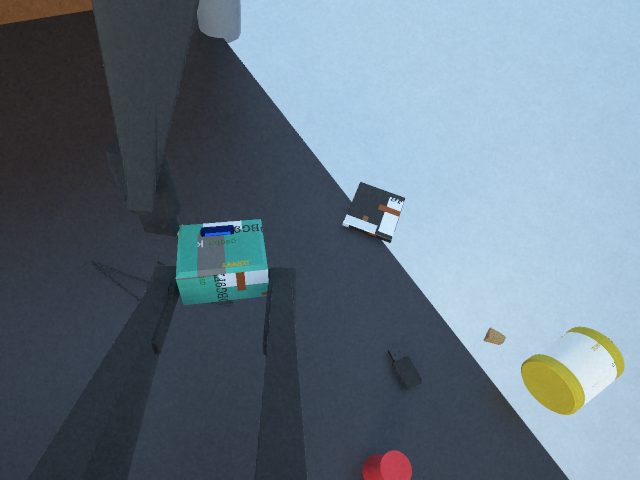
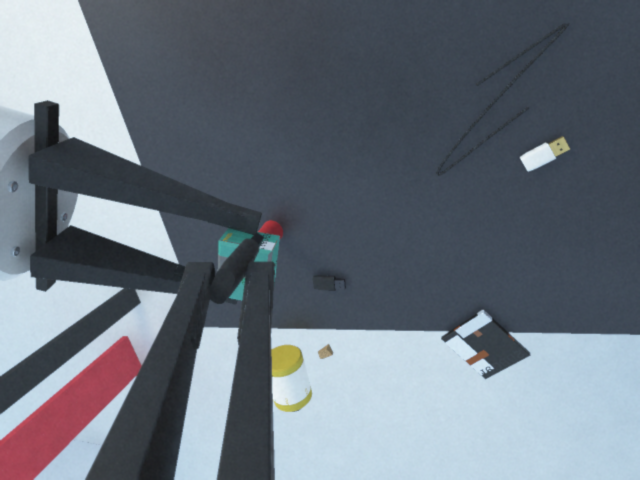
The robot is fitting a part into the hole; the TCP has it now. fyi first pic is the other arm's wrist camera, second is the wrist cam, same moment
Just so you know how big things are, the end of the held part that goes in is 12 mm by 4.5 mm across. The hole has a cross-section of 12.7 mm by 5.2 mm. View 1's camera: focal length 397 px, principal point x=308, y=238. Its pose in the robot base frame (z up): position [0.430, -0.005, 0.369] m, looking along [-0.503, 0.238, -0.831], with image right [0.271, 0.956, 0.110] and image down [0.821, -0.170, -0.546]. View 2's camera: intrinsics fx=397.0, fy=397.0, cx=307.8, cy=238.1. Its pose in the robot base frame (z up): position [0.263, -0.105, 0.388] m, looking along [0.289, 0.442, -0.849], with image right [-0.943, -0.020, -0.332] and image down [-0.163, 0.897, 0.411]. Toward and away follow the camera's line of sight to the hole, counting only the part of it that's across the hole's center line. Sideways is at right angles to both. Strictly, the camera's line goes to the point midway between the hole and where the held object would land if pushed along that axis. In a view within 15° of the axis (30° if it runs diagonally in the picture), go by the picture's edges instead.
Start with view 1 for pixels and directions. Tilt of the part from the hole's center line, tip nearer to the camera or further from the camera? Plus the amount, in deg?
further, 4°
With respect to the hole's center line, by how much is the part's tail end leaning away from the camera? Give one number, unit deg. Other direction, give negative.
-4
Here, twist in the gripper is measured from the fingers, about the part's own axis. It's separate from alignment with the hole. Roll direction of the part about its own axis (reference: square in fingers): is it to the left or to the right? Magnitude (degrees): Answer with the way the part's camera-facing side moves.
left, 26°
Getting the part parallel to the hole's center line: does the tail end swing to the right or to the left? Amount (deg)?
right, 1°
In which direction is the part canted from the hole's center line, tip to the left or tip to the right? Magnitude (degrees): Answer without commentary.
right, 1°
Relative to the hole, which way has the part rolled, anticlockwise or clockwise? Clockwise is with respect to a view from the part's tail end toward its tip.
clockwise
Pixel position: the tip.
x=162, y=230
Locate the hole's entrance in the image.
x=217, y=230
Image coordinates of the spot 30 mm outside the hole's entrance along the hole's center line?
x=207, y=168
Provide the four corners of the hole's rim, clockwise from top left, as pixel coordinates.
x=200, y=227, x=233, y=224, x=234, y=234, x=200, y=236
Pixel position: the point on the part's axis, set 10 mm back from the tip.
x=156, y=212
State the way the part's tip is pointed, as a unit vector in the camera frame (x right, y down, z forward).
[-0.06, 0.63, 0.77]
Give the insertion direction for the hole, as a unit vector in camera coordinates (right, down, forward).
[-0.06, 0.69, 0.72]
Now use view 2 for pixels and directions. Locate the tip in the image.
x=255, y=244
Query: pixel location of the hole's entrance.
x=256, y=276
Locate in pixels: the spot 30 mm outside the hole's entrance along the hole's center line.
x=237, y=312
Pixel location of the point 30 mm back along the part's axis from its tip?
x=229, y=276
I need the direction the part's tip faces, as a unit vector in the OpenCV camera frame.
[0.22, -0.41, 0.88]
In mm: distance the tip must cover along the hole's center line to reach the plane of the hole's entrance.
4 mm
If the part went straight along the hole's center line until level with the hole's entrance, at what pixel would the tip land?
x=257, y=240
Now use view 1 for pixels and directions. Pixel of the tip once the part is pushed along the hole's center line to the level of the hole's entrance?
x=164, y=237
